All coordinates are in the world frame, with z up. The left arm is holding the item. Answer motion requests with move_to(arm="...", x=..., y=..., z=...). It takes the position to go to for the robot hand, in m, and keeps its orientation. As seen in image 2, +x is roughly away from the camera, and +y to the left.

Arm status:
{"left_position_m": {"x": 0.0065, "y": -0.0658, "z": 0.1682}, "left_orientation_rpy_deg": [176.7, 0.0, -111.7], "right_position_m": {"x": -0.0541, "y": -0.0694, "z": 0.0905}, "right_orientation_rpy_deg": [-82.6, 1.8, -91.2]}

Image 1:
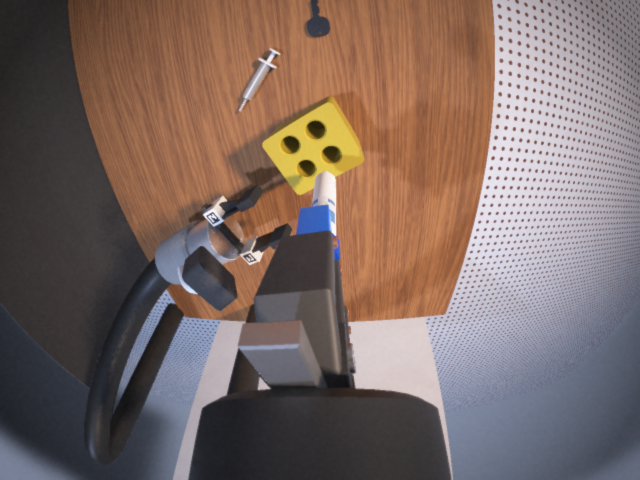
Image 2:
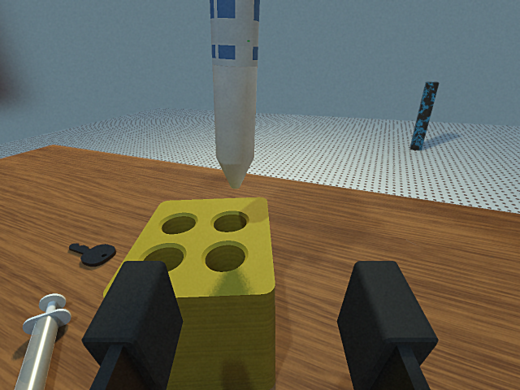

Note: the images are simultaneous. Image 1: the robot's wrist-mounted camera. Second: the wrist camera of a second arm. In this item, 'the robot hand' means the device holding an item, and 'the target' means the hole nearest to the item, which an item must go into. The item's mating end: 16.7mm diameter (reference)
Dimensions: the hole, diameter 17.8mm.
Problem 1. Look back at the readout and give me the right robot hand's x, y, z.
{"x": -0.0541, "y": -0.0694, "z": 0.0905}
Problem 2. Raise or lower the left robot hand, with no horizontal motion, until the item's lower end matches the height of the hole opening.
move_to(arm="left", x=0.0065, y=-0.0658, z=0.1445)
